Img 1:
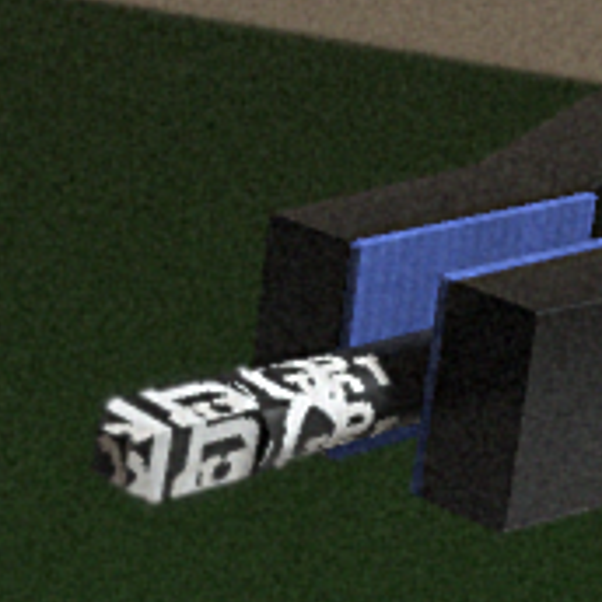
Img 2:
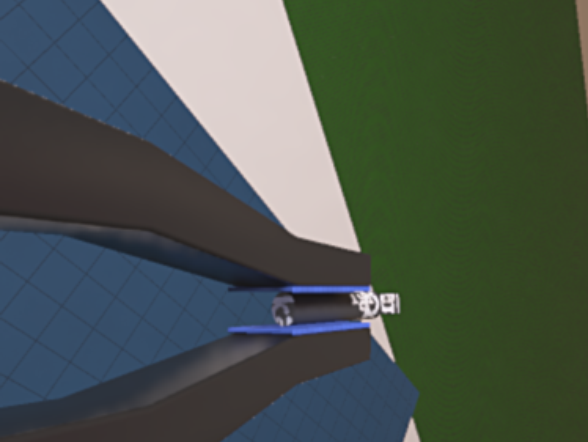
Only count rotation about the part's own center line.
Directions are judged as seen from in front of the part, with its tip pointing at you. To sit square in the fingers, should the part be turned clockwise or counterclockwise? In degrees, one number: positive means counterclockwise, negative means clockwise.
4.9
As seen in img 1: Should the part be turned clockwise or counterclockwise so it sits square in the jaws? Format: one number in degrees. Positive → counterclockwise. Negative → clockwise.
4.9
